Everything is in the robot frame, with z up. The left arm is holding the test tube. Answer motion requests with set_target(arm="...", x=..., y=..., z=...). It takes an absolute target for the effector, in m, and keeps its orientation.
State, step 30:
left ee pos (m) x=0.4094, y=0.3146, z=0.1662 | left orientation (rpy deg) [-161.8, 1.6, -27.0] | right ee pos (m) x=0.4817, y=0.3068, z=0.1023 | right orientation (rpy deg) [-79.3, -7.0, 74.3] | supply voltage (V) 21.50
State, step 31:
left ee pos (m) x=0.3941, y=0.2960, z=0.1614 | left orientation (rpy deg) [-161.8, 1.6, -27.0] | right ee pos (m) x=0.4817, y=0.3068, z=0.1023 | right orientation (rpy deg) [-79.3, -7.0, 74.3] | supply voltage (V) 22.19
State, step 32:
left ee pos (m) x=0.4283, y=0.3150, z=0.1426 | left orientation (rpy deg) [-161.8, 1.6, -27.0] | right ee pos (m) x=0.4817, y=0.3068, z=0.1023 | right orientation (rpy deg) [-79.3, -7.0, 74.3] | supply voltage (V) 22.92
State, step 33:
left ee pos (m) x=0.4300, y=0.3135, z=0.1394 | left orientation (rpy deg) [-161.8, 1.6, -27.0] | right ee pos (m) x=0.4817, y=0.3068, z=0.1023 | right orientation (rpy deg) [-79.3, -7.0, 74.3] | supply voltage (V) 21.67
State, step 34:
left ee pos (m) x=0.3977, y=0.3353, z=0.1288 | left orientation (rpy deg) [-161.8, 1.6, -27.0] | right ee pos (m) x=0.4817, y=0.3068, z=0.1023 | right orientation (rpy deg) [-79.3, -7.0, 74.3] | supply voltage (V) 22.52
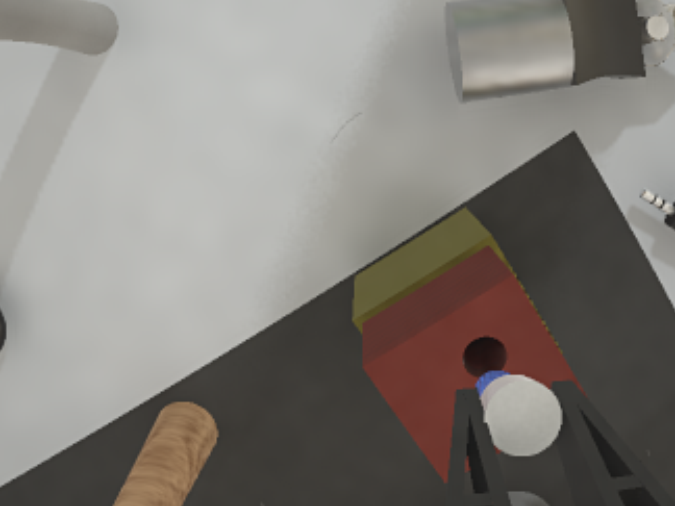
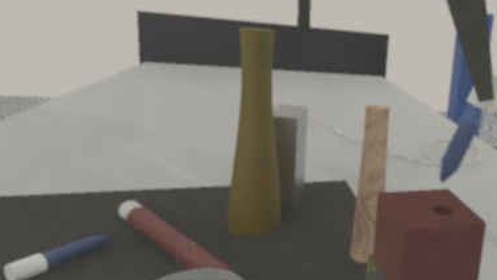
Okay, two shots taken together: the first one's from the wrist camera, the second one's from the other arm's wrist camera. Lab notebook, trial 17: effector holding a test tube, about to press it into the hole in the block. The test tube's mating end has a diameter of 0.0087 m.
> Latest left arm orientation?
[-161.8, 1.6, -27.0]

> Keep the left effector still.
set_target(arm="left", x=0.3977, y=0.3353, z=0.1288)

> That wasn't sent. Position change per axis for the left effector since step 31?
x=0.0036, y=0.0393, z=-0.0326
